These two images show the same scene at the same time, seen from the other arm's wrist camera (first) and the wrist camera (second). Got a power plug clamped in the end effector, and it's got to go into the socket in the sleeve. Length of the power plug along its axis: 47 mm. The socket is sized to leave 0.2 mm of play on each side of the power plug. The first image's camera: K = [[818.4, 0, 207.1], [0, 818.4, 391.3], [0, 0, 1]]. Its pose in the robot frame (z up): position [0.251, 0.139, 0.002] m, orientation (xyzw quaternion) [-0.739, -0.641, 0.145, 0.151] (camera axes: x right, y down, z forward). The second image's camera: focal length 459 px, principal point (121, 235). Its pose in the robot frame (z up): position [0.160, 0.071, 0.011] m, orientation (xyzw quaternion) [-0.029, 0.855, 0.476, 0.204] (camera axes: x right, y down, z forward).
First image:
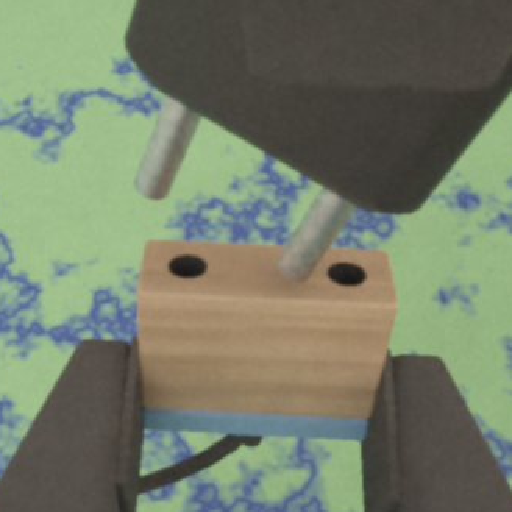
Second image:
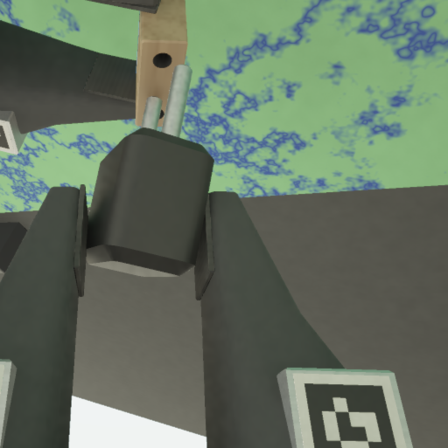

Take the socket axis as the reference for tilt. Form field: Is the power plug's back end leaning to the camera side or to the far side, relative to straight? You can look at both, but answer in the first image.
The back end leans 10° to the camera side.
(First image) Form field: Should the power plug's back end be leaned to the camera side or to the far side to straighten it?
The back end should be leaned 10° to the far side.
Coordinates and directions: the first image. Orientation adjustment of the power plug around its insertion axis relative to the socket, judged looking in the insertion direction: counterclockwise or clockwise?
counterclockwise
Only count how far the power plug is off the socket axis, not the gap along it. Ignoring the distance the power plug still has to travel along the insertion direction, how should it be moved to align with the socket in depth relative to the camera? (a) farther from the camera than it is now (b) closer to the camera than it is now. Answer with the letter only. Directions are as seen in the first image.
b
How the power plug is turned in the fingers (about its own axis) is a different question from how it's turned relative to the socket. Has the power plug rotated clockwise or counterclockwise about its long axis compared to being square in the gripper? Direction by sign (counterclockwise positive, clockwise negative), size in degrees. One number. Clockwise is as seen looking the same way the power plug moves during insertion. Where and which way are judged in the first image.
-16
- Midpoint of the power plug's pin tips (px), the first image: (221, 230)
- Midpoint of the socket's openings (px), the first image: (267, 270)
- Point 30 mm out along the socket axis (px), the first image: (292, 10)
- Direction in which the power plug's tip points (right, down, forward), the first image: [-0.34, 0.52, 0.79]
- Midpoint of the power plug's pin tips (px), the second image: (168, 84)
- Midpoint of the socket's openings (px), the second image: (158, 89)
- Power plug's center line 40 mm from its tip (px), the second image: (136, 239)
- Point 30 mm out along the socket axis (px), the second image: (160, 182)
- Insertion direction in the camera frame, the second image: [0.02, -0.89, 0.46]
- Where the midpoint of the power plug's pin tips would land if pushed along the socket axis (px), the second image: (167, 72)
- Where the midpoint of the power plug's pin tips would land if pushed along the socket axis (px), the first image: (219, 259)
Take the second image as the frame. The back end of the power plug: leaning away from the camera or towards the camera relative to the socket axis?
Away
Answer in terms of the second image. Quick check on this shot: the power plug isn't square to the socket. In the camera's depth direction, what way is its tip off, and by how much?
Toward the camera, 18°
